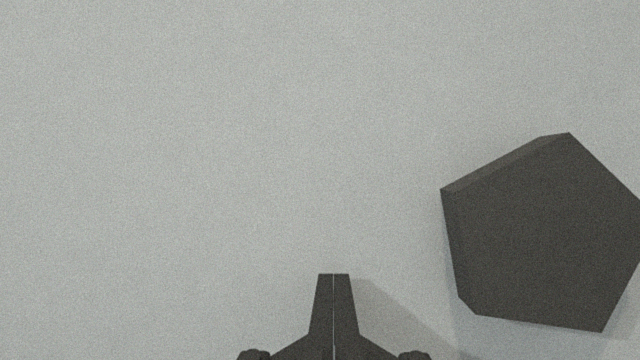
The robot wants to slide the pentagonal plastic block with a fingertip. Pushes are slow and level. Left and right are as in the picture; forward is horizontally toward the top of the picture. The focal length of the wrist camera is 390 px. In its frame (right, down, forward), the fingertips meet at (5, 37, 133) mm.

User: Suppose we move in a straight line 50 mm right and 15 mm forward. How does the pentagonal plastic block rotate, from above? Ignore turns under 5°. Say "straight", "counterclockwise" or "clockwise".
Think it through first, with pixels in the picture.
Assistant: The push goes from (333, 288) to (484, 246).
In the picture, it goes mostly right.
The center of mass is at (537, 234). Projected to the push's height, it's at (531, 232).
The push's line passes through the center of mass.
Pushing right, through the center of mass, slides it with almost no turn.
Answer: straight
